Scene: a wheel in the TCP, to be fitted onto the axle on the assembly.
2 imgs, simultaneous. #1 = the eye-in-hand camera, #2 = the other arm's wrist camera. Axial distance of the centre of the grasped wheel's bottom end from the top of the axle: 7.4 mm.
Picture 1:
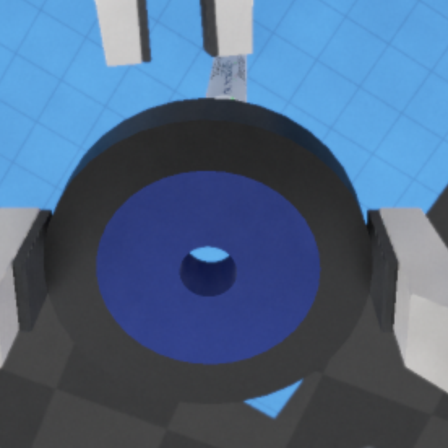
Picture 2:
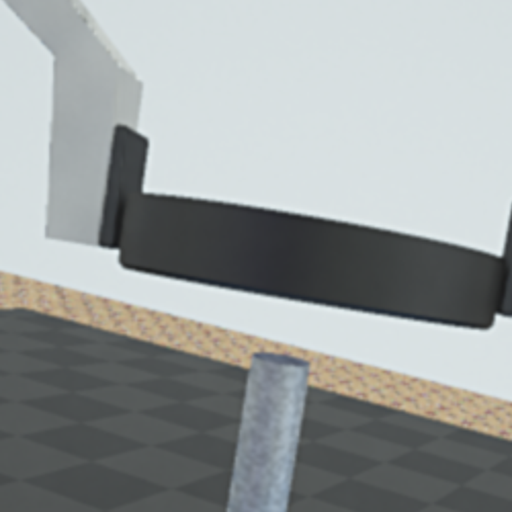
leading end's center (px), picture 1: [210, 238]
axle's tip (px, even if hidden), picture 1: [218, 167]
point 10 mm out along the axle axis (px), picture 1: [216, 188]
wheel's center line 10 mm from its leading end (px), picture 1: [208, 271]
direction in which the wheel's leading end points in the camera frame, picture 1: [0.00, -0.31, 0.95]
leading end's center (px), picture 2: [306, 299]
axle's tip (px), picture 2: [281, 359]
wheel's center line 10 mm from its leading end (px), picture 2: [318, 230]
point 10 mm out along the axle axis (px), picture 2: [293, 286]
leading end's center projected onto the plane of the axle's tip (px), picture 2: [298, 349]
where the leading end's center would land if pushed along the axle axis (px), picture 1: [212, 220]

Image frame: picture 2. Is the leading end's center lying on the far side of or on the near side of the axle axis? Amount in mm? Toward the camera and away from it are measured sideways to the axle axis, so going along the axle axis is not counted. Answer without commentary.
far side, 10.3 mm

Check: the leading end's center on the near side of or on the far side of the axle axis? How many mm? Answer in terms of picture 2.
far side, 10.3 mm

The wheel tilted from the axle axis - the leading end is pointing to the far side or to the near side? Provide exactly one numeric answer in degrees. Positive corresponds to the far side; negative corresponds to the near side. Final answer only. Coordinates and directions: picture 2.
-5

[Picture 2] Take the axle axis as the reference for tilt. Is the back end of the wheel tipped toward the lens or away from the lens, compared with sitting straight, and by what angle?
Away from the lens, 5°

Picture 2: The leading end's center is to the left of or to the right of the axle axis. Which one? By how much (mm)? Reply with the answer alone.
right, 2.1 mm
